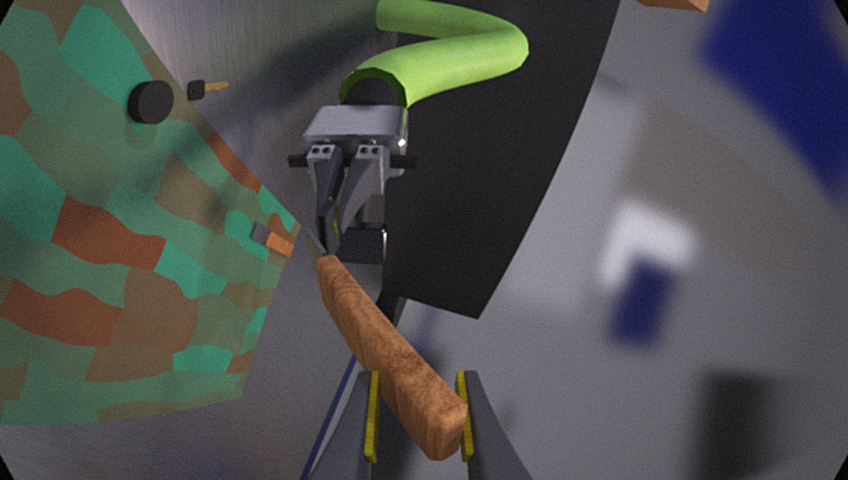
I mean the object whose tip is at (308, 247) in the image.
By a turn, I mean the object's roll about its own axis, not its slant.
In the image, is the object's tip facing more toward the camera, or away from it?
away
